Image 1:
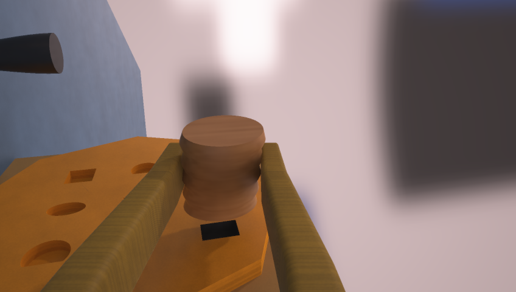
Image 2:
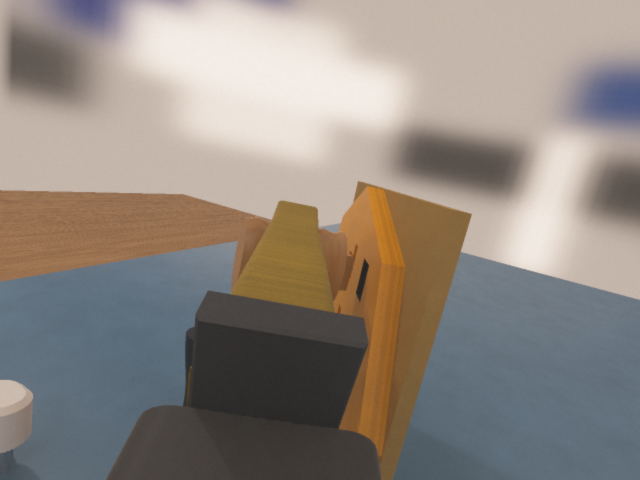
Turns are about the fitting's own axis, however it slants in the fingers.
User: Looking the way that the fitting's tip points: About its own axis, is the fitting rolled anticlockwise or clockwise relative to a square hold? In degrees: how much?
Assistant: 13° anticlockwise
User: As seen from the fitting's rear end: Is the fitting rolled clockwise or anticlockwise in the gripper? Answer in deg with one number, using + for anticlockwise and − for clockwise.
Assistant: 13
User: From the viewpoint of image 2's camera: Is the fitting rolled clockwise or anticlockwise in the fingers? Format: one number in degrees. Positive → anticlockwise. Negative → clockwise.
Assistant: 13
